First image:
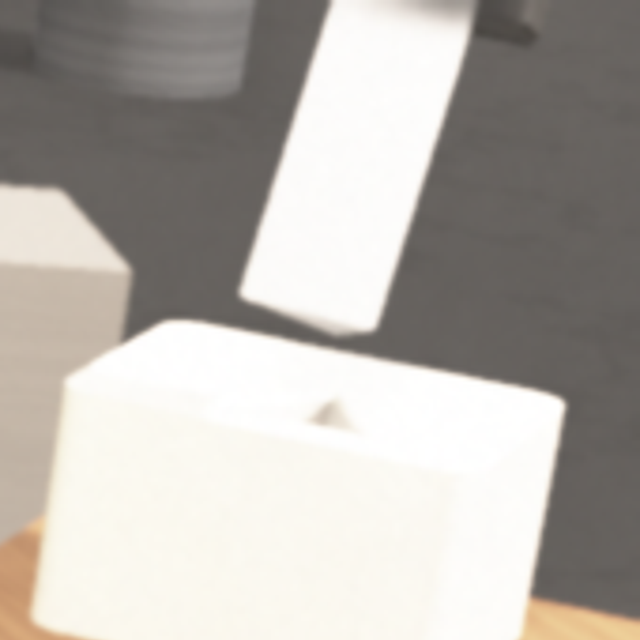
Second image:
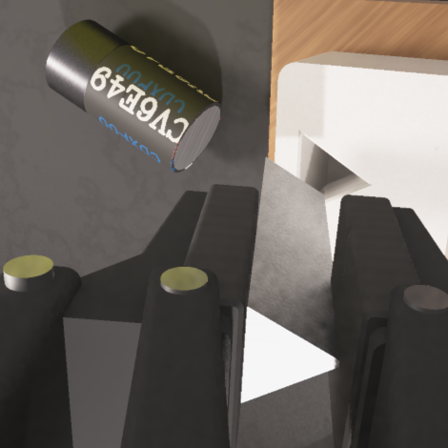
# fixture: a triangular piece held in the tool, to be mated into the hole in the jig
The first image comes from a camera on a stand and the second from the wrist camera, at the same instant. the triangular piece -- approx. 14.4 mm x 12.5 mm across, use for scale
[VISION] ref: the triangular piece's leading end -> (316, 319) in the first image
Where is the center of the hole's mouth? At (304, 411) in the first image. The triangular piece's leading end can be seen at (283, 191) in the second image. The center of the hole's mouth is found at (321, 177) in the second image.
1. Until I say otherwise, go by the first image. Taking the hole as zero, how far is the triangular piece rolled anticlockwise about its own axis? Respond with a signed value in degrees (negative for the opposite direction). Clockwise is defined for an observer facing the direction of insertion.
-3

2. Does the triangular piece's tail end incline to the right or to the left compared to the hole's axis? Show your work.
Tip at (316, 319)
30 mm back along its center line: (406, 38)
If it were straight, that would be at (365, 29)
The difference has a component of 42.1 px to the right
At about 10.01 px/mm, that's 42.1 / 10.01 = 4.2 mm
Its tail end leans asin(4.2 / 30) = 8° that way, so its tip points to the left
So: right

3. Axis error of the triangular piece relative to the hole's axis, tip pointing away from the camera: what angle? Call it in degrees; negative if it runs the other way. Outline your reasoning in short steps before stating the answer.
If it were straight, the triangular piece would be seen about 77° from end-on
It's seen about 96° from end-on
Its tail end leans 96 - 77 = 19° further from the camera, so its tip points nearer to the camera
So: -19

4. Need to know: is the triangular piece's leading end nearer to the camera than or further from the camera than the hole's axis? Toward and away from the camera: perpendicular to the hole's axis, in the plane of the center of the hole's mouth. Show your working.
The first image: tip at (316, 319), hole at (304, 411)
The second image: tip at (283, 191), hole at (321, 177)
Let g be the gap along the axis, d the offset away from the first image's camera, and s the offset to the right in the first image
s ≈ -0.3 mm
In the first image it looks 9.5 mm out along the axis: 0.97 g + 0.24 d = 9.5
In the second image it looks 7.8 mm out along the axis: 0.41 g - 0.77 d + 0.49 s = 7.8
Solving: g = 10.9 mm, d = -4.5 mm
So: nearer
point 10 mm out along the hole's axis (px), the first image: (320, 318)
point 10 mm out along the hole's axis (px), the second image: (306, 190)
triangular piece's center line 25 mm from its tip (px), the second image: (281, 247)
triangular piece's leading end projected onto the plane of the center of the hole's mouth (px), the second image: (301, 177)
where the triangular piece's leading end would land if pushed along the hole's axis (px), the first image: (299, 421)

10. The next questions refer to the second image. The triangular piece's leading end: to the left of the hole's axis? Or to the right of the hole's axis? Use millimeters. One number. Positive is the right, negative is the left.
-4.5

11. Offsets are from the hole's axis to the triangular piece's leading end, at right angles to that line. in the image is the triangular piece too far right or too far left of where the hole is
too far left
